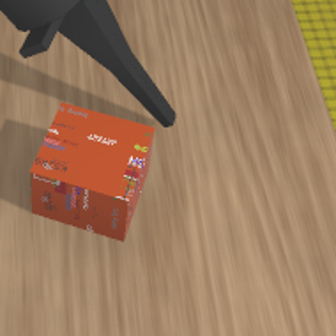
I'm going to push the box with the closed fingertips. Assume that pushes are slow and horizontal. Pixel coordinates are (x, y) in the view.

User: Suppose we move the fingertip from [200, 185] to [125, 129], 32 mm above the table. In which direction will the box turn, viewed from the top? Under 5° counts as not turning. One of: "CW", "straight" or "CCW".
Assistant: CCW
